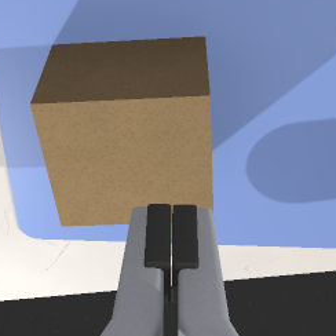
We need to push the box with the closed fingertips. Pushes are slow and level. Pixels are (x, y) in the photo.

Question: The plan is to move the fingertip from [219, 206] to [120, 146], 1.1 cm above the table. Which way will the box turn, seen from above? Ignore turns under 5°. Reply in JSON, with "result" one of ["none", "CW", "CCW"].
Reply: {"result": "CW"}
